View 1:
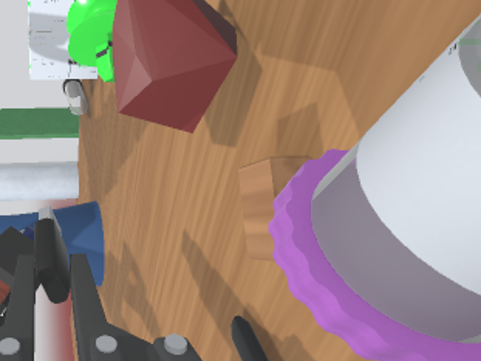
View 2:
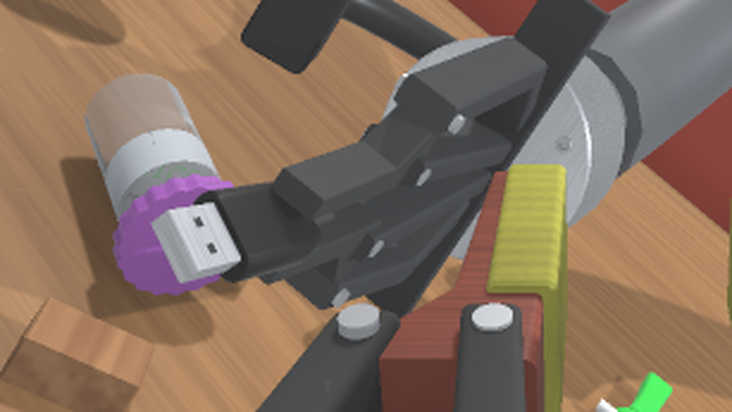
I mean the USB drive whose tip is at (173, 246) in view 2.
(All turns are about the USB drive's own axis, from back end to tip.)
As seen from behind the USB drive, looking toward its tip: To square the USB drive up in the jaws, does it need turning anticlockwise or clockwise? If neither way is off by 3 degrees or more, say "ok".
clockwise
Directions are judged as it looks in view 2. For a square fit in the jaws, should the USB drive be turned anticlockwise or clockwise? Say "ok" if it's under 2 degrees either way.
anticlockwise
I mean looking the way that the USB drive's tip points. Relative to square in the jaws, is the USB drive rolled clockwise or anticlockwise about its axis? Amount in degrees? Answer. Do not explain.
21 degrees anticlockwise
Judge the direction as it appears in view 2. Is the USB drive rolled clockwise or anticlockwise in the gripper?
clockwise
